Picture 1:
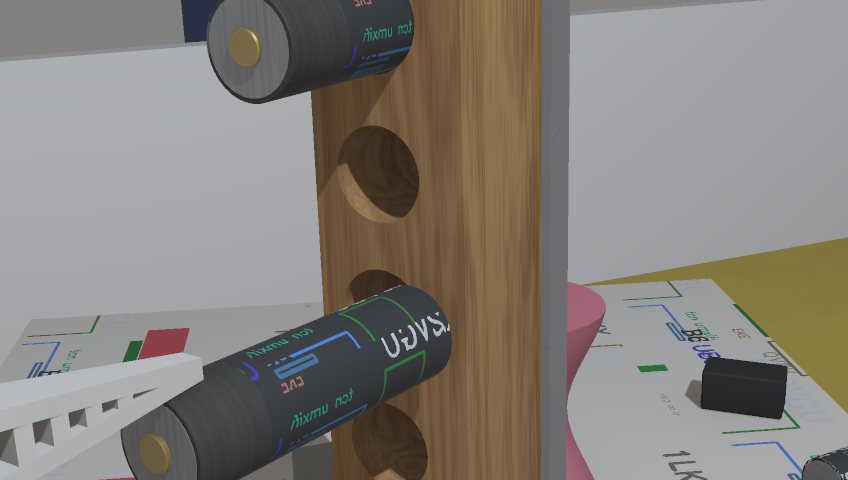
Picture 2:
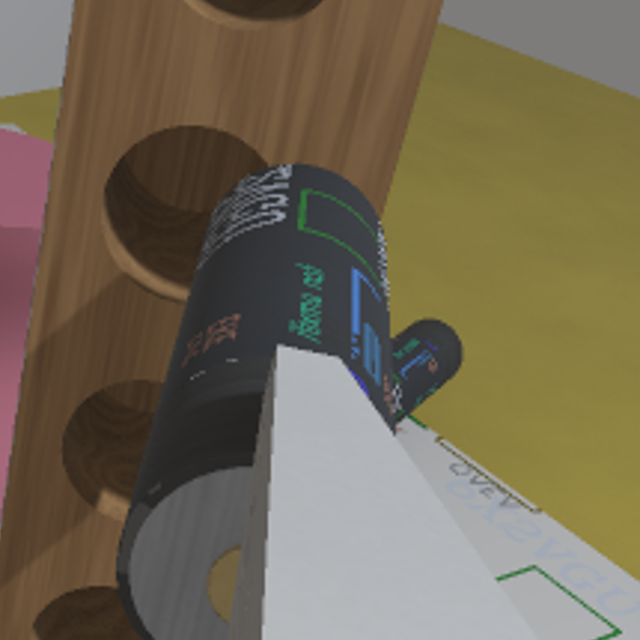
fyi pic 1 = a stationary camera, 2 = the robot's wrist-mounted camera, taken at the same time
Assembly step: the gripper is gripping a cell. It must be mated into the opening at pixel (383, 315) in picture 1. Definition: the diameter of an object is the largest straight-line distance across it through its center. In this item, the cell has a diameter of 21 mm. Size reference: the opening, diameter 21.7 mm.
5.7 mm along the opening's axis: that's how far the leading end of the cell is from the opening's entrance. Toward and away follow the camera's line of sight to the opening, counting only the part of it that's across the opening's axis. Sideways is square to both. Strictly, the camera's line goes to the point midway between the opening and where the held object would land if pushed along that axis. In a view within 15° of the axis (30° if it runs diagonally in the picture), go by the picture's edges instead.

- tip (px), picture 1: (413, 331)
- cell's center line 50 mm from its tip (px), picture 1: (244, 411)
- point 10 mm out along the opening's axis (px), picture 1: (357, 330)
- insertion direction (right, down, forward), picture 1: [0.55, -0.27, 0.79]
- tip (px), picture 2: (294, 254)
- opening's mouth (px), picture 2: (192, 218)
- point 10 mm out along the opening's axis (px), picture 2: (190, 250)
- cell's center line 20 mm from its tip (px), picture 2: (287, 320)
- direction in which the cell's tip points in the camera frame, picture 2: [0.07, -0.54, 0.84]
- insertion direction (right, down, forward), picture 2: [0.00, -0.58, 0.81]
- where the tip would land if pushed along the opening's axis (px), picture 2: (293, 235)
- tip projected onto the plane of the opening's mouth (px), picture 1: (428, 323)
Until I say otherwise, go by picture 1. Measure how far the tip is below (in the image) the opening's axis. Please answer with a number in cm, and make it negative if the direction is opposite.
0.64
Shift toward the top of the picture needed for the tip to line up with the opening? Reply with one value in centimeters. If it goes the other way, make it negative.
0.64
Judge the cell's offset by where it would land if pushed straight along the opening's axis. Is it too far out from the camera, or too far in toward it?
Too far in toward the camera, 10.2 mm.
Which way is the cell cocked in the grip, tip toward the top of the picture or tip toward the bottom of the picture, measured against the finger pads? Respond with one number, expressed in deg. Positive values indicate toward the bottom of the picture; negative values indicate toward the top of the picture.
2
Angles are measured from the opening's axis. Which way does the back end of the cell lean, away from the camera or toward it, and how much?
Away from the camera, 3 degrees.
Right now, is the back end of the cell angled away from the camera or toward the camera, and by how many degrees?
Away from the camera, 3 degrees
